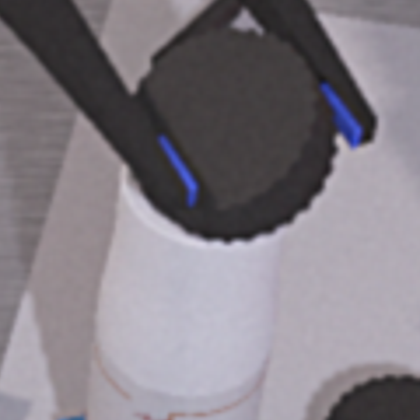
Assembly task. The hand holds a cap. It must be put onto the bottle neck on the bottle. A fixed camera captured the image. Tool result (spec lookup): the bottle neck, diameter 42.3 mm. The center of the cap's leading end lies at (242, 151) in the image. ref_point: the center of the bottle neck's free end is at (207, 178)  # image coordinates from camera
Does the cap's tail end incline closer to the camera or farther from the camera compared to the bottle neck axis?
closer
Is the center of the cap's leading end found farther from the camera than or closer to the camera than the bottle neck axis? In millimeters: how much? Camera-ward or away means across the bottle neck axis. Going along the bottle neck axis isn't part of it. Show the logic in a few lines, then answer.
Leading end at (242, 151), bottle neck at (207, 178)
Gap along the axis ≈ 13.3 mm
Pushed straight on, it lands at (236, 188)
Its miss has a component of 5.2 px closer to the camera
Scale that way ≈ 3.05 px/mm
Offset = 5.2 / 3.05 = 1.7 mm
Answer: closer, 1.7 mm
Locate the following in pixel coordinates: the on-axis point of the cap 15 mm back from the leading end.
(221, 123)
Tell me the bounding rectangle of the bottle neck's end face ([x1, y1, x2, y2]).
[125, 118, 289, 242]
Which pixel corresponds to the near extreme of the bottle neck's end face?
(197, 241)
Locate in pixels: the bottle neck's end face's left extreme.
(126, 165)
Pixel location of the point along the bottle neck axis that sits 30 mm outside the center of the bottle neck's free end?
(220, 94)
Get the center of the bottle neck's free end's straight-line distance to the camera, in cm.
51.6 cm
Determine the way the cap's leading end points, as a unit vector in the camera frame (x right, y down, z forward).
[0.35, 0.48, 0.80]
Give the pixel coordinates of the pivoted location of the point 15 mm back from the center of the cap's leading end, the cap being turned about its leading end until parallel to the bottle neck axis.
(249, 109)
